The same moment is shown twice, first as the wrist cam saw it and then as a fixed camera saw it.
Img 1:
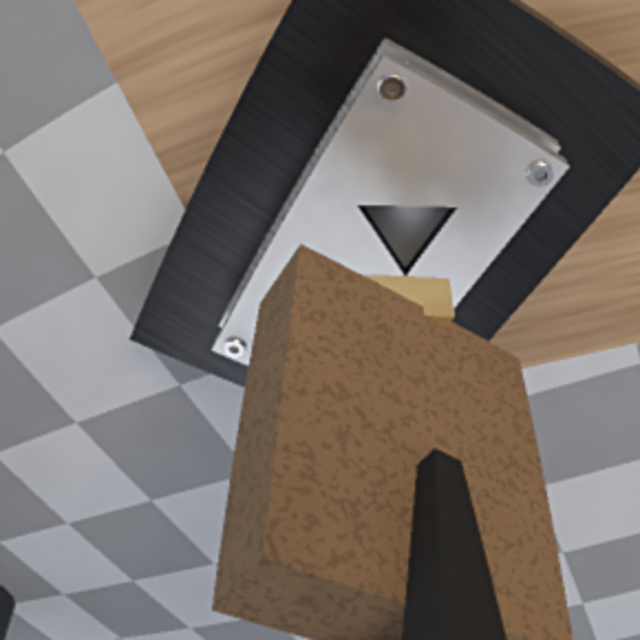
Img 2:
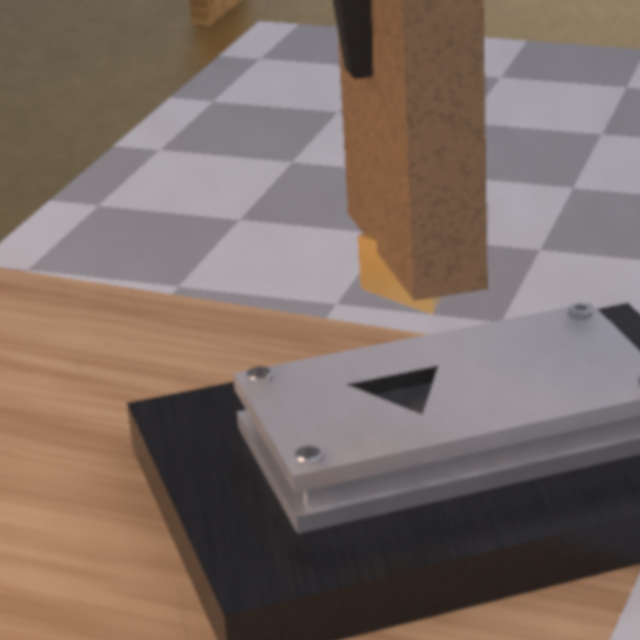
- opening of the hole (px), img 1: (406, 230)
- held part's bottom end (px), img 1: (393, 298)
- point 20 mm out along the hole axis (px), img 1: (407, 273)
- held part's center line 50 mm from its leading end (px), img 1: (399, 464)
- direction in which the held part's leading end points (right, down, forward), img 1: [-0.02, -0.73, 0.69]
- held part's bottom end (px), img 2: (415, 293)
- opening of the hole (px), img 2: (402, 387)
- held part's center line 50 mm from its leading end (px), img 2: (408, 97)
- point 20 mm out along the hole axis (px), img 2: (399, 318)
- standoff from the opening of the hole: 26.9 mm
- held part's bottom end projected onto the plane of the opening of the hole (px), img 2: (419, 387)
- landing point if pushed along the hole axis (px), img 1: (394, 239)
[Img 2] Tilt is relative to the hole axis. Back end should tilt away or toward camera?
toward
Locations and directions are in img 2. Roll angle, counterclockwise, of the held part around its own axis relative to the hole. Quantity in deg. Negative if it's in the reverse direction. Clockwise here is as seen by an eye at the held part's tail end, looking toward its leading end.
-3
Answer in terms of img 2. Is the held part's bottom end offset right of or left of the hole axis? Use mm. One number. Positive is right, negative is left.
4.3
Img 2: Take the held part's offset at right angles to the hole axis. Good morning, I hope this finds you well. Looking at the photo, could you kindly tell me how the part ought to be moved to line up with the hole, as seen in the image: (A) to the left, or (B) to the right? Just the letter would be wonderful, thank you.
A
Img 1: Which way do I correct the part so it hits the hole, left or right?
right
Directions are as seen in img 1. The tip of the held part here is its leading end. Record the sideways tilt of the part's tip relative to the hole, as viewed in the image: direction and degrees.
Left, 2°
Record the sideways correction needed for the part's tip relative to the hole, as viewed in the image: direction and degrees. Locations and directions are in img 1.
Right, 2°
